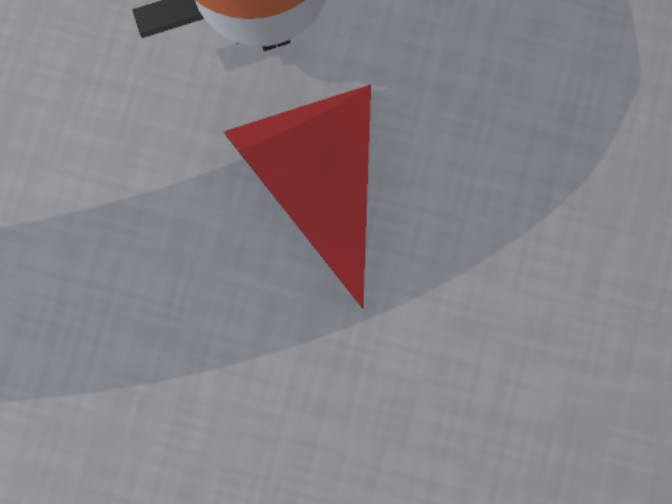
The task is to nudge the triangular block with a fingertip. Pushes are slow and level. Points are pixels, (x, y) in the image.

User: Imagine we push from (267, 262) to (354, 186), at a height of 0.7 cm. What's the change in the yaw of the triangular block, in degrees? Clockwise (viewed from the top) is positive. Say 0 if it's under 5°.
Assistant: -35
